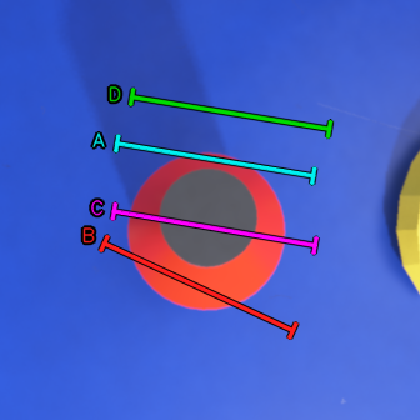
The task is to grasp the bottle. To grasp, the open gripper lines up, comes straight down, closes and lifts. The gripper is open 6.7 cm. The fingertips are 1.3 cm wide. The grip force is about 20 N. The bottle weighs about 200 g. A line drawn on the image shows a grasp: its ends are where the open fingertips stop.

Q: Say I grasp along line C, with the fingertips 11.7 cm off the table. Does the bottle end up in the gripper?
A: Yes
